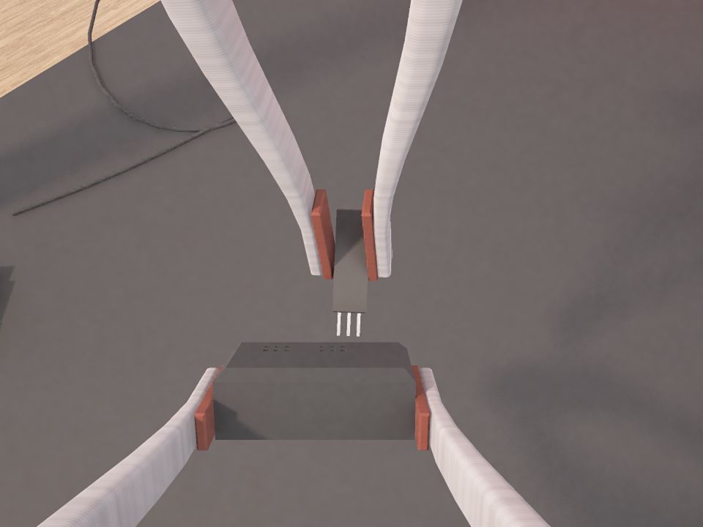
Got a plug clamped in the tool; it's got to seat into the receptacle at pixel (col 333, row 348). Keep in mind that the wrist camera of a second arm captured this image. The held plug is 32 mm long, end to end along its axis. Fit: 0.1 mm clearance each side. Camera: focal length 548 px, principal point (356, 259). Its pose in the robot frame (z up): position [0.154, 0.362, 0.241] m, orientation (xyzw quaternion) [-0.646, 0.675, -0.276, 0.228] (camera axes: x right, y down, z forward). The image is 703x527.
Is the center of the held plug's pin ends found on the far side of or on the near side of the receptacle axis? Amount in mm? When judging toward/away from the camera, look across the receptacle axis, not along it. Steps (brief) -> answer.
Leading end at (348, 334), receptacle at (333, 348)
Gap along the axis ≈ 0.5 mm
Pushed straight in, it lands at (348, 336)
Its miss has a component of 11.2 px to the far side
Scale that way ≈ 1.29 px/mm
Offset = 11.2 / 1.29 = 8.7 mm
So: far side, 8.7 mm
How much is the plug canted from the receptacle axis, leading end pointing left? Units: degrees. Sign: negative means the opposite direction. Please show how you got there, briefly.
Leading end at (348, 334)
30 mm back along its center line: (353, 219)
If it were straight, that would be at (347, 220)
The difference has a component of 5.5 px right
At about 3.92 px/mm, that's 5.5 / 3.92 = 1.4 mm
Its tail end leans asin(1.4 / 30) = 3° that way, so its leading end points left
So: +3
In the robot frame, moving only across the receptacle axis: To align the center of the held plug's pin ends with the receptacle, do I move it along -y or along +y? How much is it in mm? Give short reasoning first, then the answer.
Move right ≈ -3.8 mm, along [-0.04, -1.00, 0.03]
Move to the far side ≈ -8.7 mm, along [0.79, -0.05, -0.62]
y: -3.8 × -1.0 + -8.7 × -0.05 = 4.2 mm
So: +y, 4.2 mm
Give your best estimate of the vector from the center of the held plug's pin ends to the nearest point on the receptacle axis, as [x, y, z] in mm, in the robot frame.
[-6.7, 4.2, 5.3]
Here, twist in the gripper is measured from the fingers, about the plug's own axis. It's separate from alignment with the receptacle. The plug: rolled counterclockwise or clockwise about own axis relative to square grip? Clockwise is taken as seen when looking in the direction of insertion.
counterclockwise
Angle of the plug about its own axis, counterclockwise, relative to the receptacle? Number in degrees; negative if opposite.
+1
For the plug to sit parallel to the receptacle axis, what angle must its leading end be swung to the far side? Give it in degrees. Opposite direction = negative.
+9
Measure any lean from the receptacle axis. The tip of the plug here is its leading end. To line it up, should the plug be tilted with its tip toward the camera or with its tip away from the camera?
Tilt it 9° with its tip away from the camera.
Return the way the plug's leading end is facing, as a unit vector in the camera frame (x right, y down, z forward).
[-0.04, 1.00, 0.02]
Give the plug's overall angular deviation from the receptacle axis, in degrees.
9°
